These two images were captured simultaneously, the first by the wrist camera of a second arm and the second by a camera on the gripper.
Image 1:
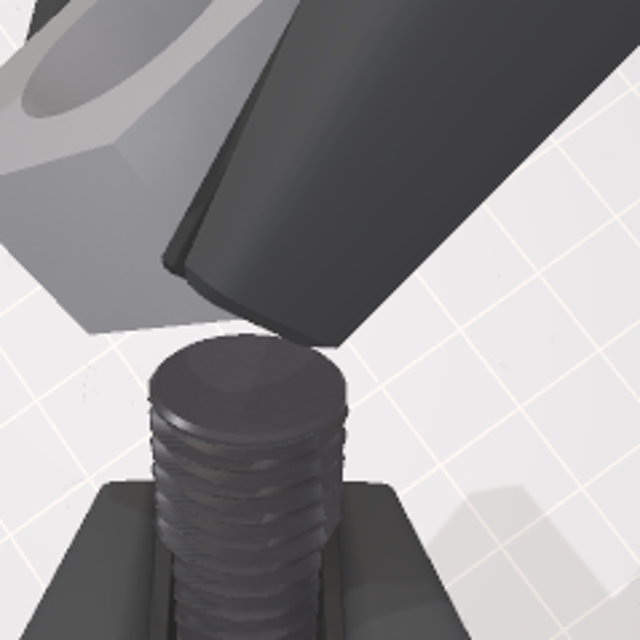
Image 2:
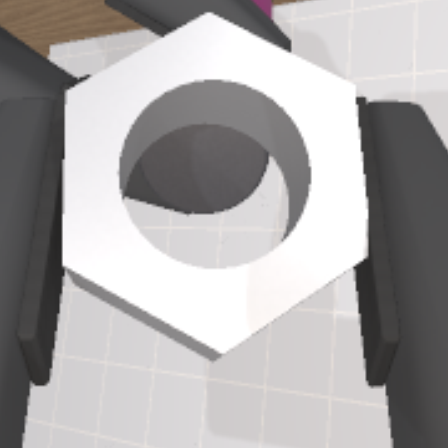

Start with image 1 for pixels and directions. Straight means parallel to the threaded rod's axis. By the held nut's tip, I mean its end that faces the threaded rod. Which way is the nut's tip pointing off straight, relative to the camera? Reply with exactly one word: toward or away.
away

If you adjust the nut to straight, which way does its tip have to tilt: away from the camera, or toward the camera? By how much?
Toward the camera, 11 degrees

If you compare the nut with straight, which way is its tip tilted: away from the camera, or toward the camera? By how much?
Away from the camera, 11 degrees

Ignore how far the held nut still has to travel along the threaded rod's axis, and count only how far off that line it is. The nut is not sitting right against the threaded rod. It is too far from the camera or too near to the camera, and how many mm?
Too far from the camera, by 1.8 mm.

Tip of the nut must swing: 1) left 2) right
1

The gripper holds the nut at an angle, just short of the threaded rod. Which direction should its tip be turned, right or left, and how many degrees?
Left, 32 degrees

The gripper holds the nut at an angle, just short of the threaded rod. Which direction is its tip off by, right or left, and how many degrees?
Right, 32 degrees
